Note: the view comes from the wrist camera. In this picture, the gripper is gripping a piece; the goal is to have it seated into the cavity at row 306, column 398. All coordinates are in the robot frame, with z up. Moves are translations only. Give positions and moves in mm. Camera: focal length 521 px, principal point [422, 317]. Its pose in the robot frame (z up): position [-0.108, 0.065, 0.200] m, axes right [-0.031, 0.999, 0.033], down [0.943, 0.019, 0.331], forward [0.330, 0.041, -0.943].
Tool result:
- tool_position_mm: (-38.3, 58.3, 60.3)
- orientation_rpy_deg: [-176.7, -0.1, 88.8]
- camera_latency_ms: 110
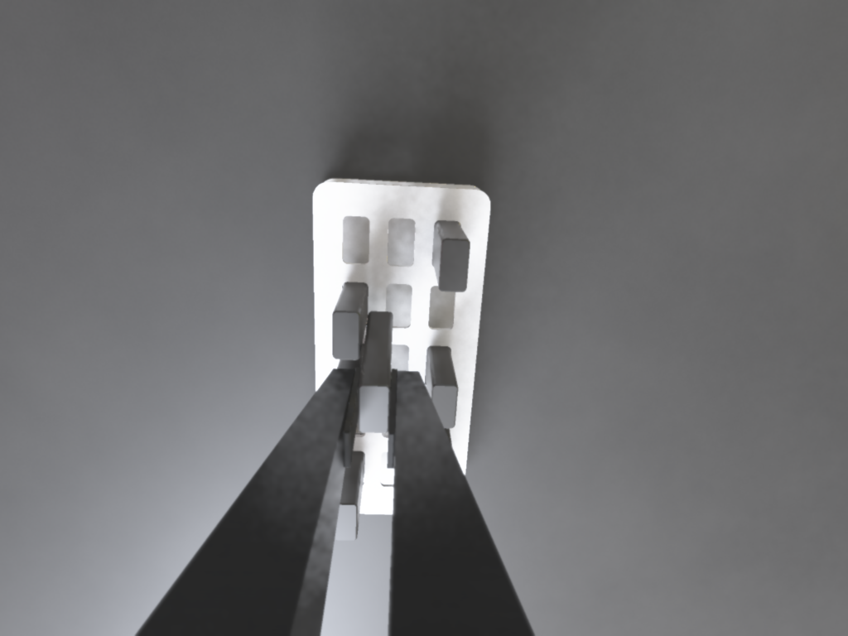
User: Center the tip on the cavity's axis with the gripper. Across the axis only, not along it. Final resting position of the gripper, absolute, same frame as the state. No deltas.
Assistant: (-44.2, 64.6, 60.3)

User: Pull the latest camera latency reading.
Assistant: 110 ms

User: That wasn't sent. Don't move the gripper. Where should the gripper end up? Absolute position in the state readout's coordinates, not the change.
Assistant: (-38.3, 58.3, 60.3)
